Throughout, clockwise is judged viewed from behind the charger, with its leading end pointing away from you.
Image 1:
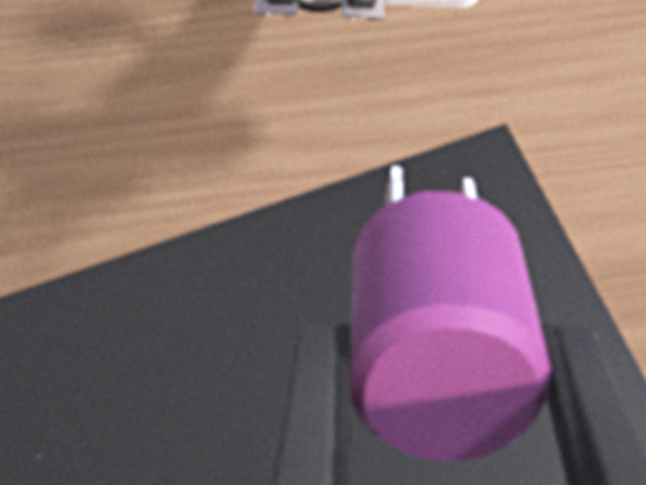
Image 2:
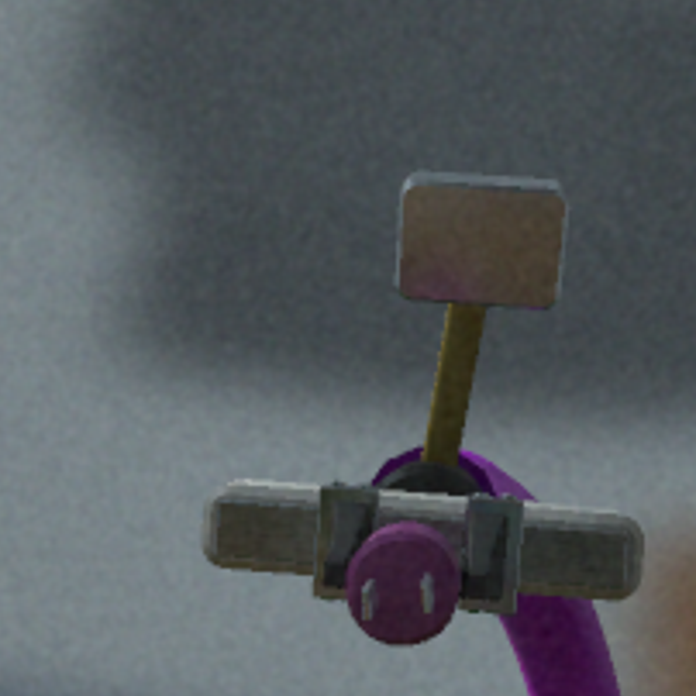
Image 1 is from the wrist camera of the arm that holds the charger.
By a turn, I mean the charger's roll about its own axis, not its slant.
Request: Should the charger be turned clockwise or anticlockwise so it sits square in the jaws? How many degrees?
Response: anticlockwise, 10°
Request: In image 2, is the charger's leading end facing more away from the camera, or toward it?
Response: toward
